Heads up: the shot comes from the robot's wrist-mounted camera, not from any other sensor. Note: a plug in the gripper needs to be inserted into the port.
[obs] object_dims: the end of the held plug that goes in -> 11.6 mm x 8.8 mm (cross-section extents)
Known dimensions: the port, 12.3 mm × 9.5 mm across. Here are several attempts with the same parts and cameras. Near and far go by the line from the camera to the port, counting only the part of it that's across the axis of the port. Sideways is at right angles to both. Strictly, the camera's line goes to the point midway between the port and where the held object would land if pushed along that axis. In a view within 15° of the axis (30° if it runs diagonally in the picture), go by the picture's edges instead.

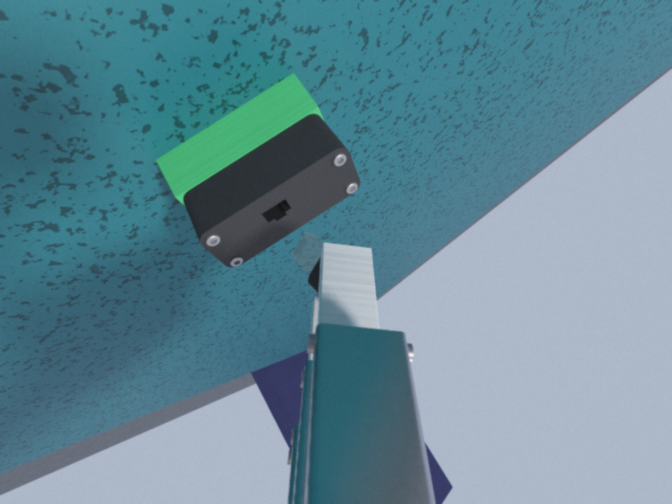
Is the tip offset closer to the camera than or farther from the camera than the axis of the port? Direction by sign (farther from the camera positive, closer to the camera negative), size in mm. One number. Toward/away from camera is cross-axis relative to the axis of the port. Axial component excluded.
-2.5
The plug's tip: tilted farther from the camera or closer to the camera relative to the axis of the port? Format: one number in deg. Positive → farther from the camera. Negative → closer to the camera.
1

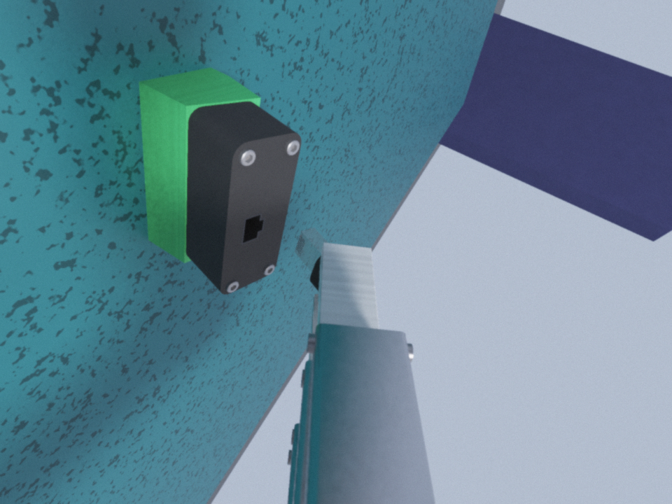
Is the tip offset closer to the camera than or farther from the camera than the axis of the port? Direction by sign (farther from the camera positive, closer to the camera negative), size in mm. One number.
4.9
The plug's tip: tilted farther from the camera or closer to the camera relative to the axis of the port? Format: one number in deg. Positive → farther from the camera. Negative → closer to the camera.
1

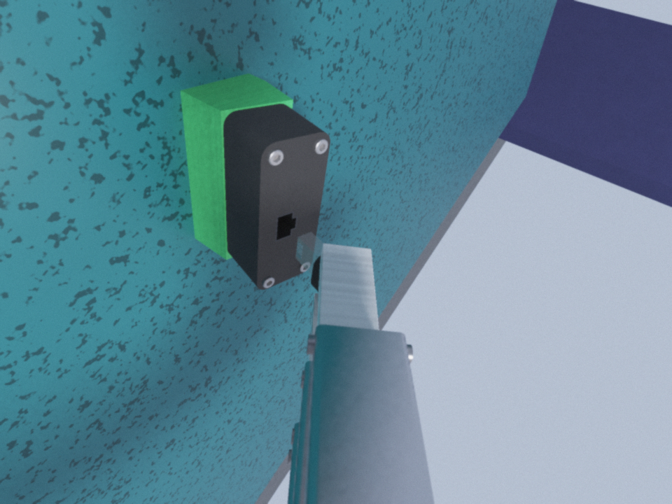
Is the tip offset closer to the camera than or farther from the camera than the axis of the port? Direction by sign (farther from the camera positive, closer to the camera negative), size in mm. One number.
0.0
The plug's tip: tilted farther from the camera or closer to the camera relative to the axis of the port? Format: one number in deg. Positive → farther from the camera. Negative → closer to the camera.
0

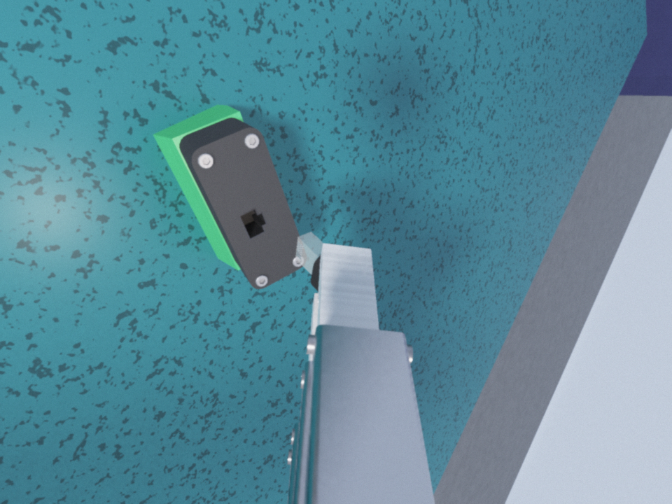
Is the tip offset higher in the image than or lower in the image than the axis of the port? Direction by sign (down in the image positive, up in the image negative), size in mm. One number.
-0.8
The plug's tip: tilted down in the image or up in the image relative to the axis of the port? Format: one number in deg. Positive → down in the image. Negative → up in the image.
-16

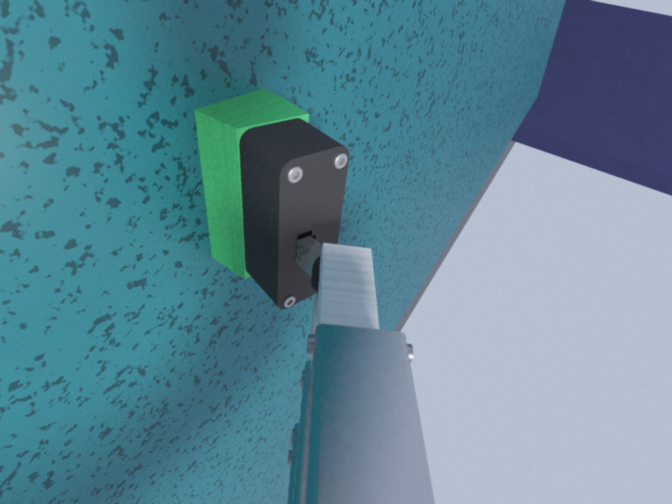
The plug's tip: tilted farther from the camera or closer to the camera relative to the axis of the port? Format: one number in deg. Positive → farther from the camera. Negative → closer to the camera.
2

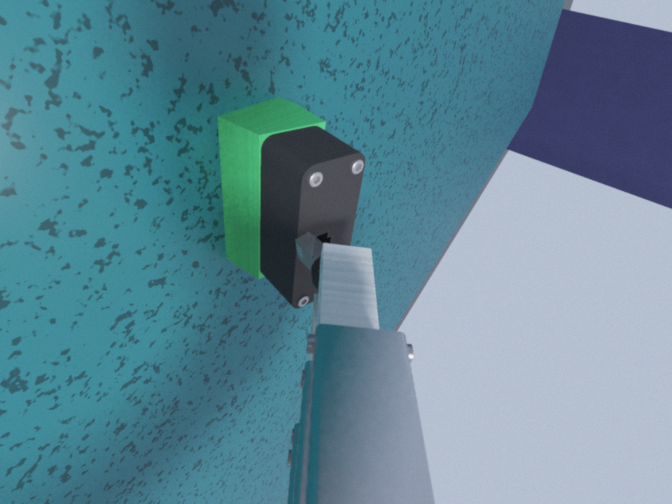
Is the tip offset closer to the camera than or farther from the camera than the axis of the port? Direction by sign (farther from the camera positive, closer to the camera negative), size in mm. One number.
-10.3
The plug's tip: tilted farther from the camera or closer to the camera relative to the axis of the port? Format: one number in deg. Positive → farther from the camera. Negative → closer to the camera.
-2

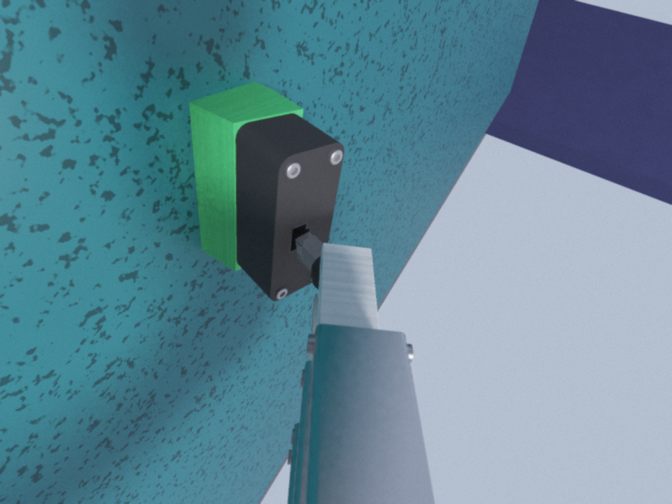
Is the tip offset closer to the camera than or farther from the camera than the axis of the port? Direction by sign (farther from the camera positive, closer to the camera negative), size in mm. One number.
-2.4
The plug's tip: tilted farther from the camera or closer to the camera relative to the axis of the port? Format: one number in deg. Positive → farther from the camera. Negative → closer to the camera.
2

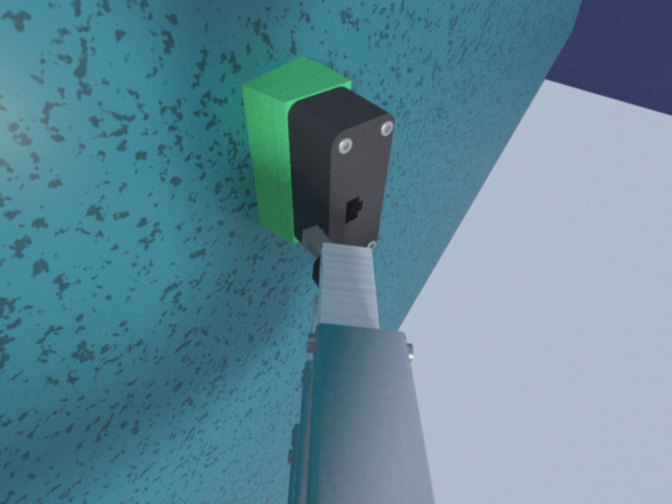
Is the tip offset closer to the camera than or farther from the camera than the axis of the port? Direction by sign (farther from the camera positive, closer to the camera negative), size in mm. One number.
-12.9
